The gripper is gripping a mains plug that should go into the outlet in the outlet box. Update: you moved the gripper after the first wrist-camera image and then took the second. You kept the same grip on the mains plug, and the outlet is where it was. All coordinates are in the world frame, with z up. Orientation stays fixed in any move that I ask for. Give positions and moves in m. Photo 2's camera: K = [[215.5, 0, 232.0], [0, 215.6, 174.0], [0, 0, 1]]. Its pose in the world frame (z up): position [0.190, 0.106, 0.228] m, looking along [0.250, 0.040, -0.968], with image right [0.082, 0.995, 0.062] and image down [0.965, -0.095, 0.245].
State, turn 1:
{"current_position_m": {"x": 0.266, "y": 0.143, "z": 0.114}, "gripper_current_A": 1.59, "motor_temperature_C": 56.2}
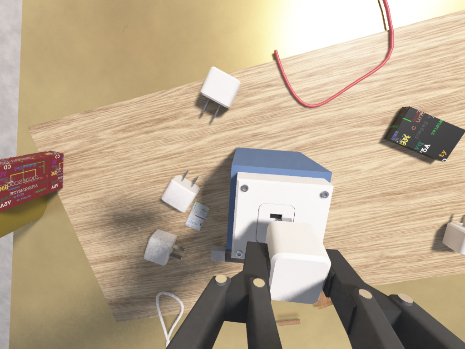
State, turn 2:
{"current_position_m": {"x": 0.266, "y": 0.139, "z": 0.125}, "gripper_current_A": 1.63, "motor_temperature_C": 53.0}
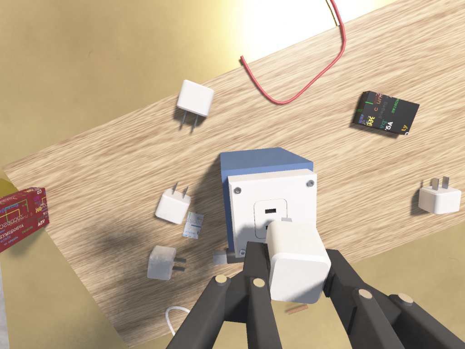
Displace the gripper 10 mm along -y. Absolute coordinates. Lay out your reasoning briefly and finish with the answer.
Now at {"x": 0.266, "y": 0.139, "z": 0.125}
Move by {"x": 0.000, "y": -0.010, "z": 0.000}
x: 0.266 + 0.000 = 0.266
y: 0.139 - 0.010 = 0.129
z: 0.125 + 0.000 = 0.125
Answer: {"x": 0.266, "y": 0.129, "z": 0.125}

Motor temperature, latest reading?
53.0 C
